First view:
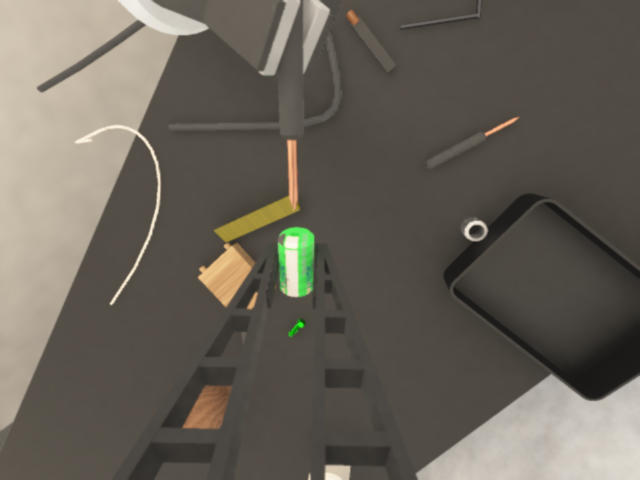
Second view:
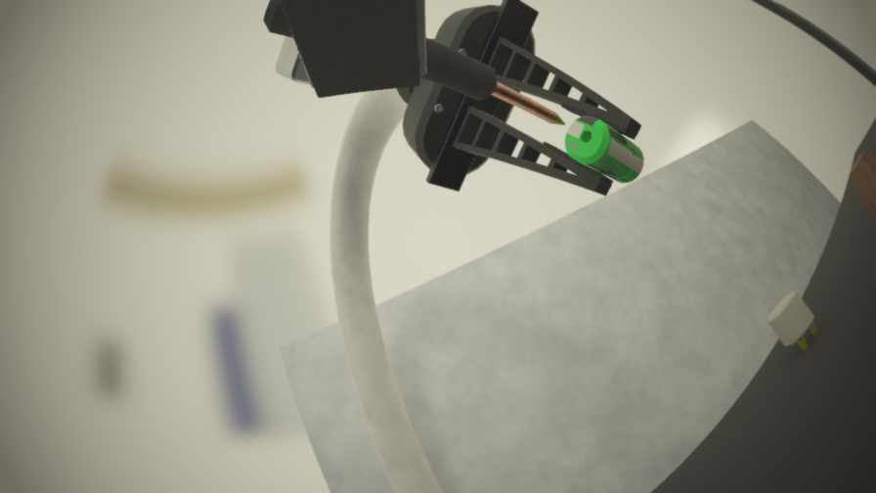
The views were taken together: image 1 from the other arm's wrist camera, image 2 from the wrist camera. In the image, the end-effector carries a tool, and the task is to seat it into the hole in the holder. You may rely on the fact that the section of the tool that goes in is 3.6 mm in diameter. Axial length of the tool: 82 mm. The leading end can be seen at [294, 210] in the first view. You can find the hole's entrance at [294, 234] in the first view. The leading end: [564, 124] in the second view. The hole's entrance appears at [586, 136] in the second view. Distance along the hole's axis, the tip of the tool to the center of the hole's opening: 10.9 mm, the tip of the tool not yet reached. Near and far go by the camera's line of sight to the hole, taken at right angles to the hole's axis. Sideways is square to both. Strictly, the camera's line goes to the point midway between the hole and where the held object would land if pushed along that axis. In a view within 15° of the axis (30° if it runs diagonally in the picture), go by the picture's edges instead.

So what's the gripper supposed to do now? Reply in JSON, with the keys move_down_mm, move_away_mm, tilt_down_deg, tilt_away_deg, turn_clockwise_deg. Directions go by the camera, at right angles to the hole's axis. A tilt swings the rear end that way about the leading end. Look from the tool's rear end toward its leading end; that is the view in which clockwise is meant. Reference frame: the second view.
{"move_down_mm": 0.0, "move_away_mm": 0.0, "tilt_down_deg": 0, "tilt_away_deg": 0, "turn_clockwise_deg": 0}
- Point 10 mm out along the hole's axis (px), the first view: [294, 212]
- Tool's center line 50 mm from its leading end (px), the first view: [290, 74]
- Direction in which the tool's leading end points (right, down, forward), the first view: [-0.01, 0.89, 0.46]
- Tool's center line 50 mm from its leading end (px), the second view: [413, 53]
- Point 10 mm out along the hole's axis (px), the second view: [566, 125]
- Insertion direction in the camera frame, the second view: [0.84, 0.12, 0.52]
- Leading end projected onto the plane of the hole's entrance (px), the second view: [586, 136]
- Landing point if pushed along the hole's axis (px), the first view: [294, 234]
